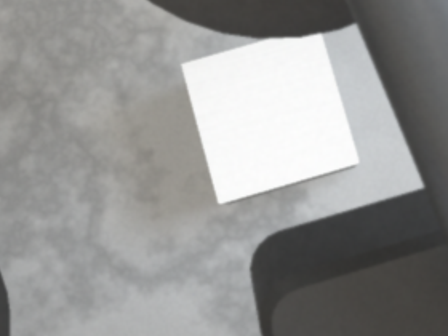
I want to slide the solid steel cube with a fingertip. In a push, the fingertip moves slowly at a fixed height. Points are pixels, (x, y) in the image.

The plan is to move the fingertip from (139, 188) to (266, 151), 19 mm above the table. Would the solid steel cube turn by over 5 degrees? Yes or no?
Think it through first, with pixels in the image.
In the image, it goes mostly right.
The center of mass is at (271, 118).
The push's line passes below the center of mass.
Pushing right, below the center of mass, turns it counterclockwise.
Answer: Yes
